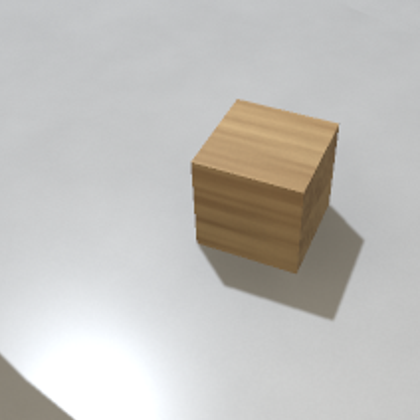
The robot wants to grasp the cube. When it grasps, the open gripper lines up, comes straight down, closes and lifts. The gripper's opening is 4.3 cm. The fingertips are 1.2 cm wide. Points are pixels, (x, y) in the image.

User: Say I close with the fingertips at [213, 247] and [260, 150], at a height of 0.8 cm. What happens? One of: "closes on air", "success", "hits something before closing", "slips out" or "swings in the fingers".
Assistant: success
